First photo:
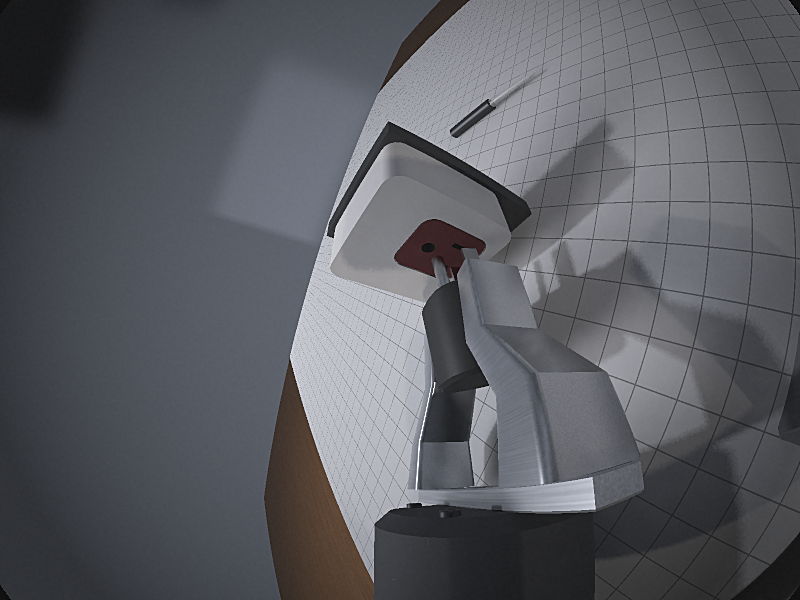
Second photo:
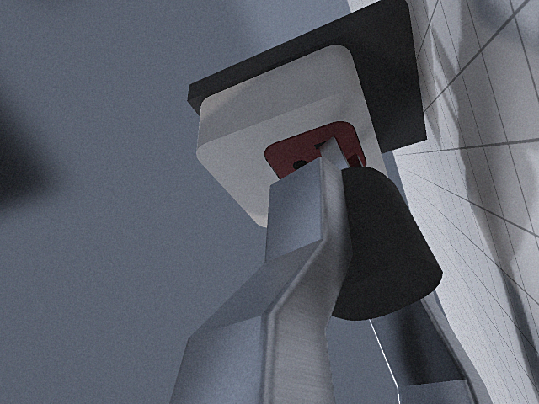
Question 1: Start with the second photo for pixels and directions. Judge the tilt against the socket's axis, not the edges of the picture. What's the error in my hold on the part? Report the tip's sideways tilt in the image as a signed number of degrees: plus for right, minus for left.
-9°

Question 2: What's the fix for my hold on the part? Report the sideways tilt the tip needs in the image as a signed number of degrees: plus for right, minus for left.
9°

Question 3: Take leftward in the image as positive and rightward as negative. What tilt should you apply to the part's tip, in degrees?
-9°

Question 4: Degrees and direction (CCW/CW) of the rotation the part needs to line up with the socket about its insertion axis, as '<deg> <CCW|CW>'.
20 CW

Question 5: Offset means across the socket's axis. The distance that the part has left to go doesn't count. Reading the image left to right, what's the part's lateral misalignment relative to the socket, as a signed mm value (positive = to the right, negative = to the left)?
+3.2 mm

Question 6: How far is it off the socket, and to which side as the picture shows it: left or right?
3.2 mm to the right

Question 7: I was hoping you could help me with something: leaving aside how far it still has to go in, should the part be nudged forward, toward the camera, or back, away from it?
back

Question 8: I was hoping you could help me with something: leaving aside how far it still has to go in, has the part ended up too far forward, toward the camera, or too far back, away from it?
forward

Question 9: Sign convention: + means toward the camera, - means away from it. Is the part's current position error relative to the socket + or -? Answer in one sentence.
The error is +.
